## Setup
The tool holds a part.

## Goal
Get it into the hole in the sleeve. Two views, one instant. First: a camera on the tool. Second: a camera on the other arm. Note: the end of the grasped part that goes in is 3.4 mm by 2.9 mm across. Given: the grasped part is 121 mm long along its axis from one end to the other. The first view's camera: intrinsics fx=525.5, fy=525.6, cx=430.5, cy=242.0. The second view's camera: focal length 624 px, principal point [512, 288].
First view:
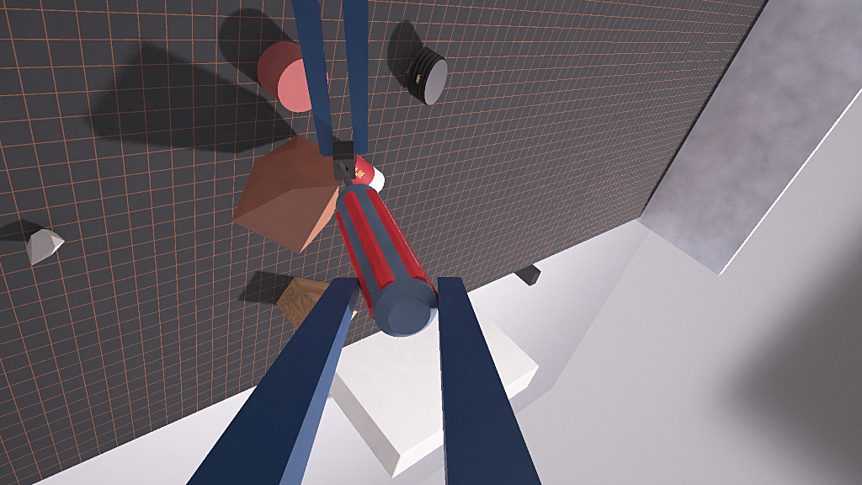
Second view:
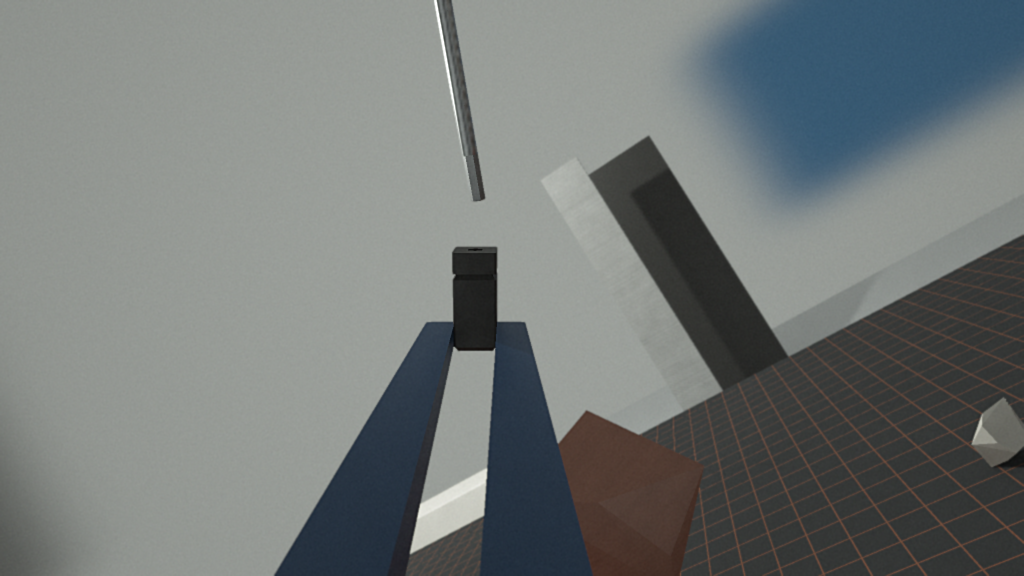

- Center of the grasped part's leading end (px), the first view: [340, 165]
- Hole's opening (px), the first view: [344, 169]
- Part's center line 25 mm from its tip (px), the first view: [349, 184]
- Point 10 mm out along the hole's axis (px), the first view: [344, 178]
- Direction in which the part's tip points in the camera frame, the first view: [-0.30, -0.45, 0.84]
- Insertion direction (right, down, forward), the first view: [-0.14, -0.54, 0.83]
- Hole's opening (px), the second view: [475, 249]
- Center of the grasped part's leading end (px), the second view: [478, 200]
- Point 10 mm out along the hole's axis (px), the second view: [474, 207]
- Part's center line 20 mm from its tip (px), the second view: [462, 107]
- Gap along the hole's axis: 12.2 mm
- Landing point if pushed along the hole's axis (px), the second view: [478, 254]
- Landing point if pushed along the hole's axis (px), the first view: [340, 154]
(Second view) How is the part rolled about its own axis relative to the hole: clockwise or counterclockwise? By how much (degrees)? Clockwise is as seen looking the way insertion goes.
Hard to tell from this view: somewhere between 4° counterclockwise and 35° counterclockwise. I'd look again from closer, or from another side.
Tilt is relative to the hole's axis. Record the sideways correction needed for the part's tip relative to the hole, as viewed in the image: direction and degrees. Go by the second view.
Left, 9°
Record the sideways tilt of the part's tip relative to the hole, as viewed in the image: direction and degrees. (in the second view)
Right, 9°
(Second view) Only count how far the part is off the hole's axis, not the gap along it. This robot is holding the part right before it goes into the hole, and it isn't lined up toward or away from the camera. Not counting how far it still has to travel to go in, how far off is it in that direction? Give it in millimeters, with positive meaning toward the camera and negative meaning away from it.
+8.2 mm
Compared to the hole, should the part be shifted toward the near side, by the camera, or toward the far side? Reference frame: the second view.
Toward the far side, 8.2 mm.
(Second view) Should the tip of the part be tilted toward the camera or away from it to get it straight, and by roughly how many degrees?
Toward the camera, 4°
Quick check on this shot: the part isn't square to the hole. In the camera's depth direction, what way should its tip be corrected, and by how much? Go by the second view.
Toward the camera, 4°
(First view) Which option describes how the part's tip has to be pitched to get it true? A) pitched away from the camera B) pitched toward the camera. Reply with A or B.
B
